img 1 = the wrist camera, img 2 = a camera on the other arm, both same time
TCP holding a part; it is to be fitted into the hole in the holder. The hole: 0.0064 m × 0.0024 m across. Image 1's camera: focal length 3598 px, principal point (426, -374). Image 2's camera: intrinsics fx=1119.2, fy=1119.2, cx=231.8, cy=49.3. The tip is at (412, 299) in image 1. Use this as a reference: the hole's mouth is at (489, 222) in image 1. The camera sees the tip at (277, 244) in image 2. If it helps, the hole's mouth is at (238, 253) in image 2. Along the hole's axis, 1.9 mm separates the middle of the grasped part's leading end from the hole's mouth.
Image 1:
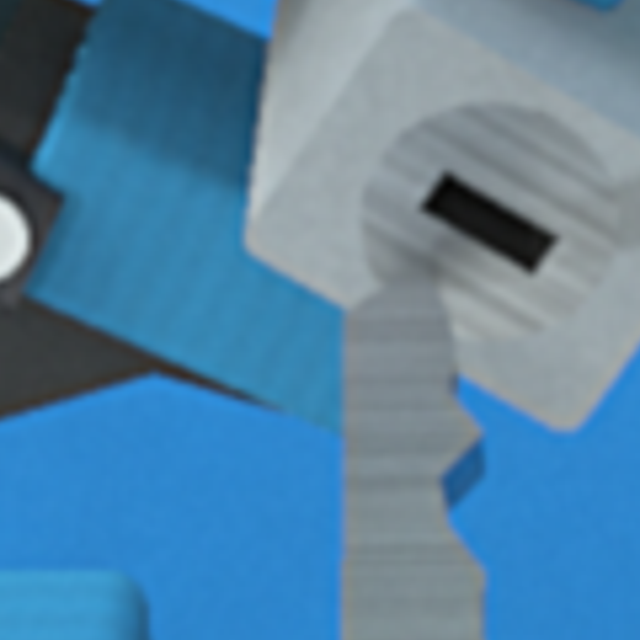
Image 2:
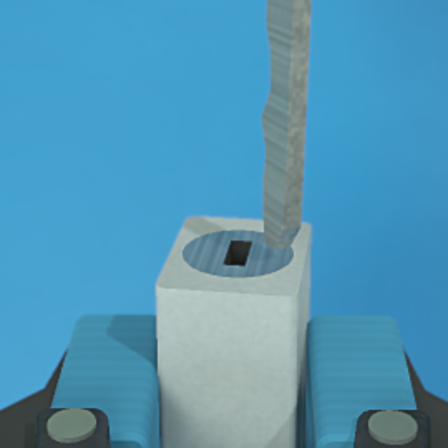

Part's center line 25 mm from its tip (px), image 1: (419, 611)
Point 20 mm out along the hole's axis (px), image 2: (238, 75)
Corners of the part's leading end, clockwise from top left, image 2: (264, 243), (282, 240), (290, 246), (272, 249)
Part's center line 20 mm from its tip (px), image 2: (285, 61)
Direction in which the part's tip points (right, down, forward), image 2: [-0.03, 0.98, 0.21]
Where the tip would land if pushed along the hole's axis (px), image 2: (277, 261)
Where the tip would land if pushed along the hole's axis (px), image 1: (412, 281)

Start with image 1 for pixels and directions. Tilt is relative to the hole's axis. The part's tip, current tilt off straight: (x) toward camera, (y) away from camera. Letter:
x

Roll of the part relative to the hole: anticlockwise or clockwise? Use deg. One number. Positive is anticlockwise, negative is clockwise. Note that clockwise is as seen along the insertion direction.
+33

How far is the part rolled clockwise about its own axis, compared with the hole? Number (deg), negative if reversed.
-33

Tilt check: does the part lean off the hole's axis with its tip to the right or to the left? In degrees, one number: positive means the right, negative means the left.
-1

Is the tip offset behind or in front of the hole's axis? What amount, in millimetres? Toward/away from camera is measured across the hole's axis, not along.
Behind, 3.0 mm

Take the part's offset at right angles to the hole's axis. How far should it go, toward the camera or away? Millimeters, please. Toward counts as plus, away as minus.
+3.0 mm

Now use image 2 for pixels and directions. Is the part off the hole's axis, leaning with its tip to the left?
Yes

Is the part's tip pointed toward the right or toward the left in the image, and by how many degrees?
Toward the left, 2°

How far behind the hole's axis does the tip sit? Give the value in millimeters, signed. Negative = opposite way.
-1.9

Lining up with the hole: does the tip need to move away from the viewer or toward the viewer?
Away
